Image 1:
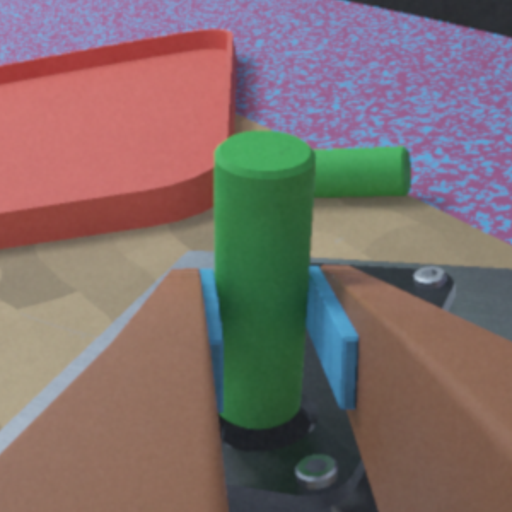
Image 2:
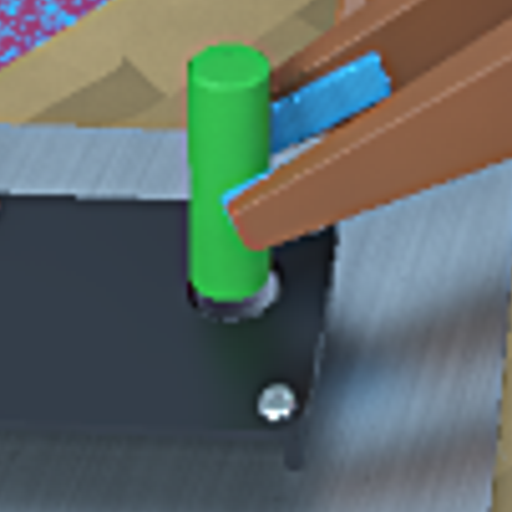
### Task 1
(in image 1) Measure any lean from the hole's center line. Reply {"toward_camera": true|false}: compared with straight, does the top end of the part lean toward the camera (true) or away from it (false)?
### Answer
{"toward_camera": true}
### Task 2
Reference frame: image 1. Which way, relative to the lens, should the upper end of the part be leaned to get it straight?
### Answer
Away from the lens
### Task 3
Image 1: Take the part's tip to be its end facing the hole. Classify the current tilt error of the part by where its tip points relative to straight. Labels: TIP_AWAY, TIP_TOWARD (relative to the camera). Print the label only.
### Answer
TIP_AWAY
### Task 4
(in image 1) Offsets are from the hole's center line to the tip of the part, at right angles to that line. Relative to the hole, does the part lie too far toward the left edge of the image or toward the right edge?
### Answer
It lies too far toward the left edge.
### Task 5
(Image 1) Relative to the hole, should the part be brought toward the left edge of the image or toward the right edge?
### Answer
It should be brought toward the right edge.
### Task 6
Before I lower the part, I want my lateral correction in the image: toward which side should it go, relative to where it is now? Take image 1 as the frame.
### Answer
The right.
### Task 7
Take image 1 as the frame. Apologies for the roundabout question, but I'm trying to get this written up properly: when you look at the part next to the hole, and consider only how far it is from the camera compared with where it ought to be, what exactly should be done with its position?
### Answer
Move it closer to the camera
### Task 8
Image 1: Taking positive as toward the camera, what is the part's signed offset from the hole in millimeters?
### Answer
-1.1 mm
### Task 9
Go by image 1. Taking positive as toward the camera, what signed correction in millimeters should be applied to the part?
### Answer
+1.1 mm
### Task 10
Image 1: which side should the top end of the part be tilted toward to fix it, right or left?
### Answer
left
